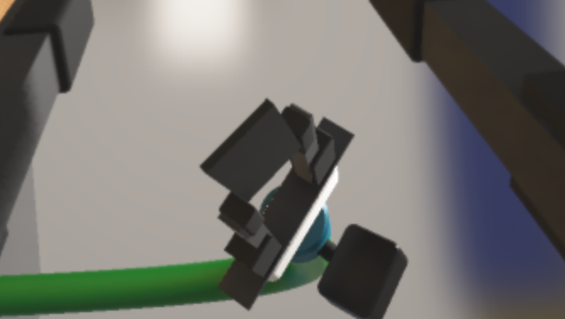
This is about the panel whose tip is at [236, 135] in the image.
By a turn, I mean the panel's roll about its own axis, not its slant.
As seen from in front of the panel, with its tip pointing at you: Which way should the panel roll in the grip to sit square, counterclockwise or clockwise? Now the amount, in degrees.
13° counterclockwise
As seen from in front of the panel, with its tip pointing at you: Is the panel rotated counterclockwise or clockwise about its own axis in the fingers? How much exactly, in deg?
13° clockwise
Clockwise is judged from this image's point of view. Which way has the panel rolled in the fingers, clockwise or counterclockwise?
clockwise
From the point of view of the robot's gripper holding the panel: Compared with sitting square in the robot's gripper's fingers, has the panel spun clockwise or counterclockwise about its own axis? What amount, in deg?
13° counterclockwise
